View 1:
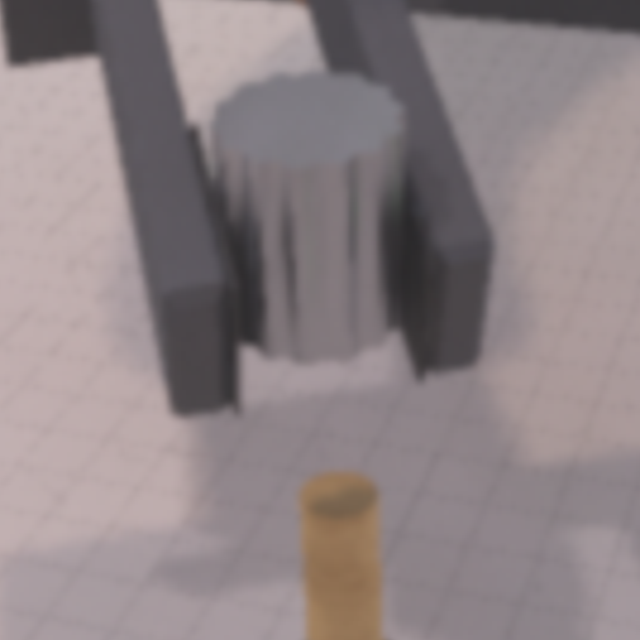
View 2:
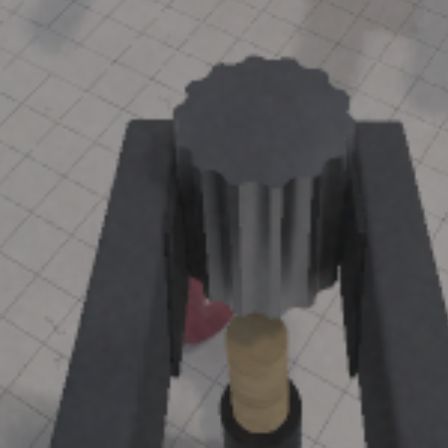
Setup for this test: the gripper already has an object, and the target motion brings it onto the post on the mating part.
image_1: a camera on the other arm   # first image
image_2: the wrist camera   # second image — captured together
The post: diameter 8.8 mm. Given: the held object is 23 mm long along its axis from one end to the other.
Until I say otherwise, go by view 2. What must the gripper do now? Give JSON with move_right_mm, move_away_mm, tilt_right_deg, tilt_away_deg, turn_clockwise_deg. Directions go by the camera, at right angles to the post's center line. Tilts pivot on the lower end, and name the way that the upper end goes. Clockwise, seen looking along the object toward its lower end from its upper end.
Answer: {"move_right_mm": -1.6, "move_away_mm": 0.0, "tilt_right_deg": -1, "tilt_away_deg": -6, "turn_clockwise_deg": 0}
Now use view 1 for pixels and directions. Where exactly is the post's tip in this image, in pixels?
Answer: (338, 494)
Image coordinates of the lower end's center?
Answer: (315, 309)
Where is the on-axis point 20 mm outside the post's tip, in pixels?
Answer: (331, 337)
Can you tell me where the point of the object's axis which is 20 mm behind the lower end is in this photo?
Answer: (308, 143)
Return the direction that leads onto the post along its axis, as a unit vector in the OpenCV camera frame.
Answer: [0.03, 0.90, 0.44]
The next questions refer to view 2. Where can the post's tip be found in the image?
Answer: (256, 338)
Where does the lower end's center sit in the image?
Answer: (264, 249)
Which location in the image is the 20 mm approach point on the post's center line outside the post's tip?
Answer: (252, 265)
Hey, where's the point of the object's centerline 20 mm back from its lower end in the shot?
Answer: (263, 137)
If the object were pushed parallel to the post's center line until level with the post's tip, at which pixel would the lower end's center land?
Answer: (268, 337)
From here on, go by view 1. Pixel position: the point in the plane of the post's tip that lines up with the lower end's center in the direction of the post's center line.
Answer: (324, 496)
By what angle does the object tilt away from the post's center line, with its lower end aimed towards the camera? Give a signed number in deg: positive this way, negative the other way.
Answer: -6
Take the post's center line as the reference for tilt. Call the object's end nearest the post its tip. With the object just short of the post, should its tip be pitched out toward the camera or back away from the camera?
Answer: Out toward the camera
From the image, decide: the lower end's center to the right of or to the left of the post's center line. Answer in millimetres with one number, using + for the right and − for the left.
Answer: -1.6
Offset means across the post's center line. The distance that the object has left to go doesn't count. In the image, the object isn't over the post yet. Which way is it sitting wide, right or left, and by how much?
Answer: Left, 1.6 mm
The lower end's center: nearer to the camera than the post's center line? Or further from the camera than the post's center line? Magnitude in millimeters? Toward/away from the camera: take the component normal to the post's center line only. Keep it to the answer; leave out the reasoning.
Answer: nearer, 0.3 mm
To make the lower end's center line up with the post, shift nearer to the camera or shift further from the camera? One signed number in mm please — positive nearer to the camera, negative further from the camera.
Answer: -0.3
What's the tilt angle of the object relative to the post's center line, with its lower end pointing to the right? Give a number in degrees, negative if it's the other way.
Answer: 0
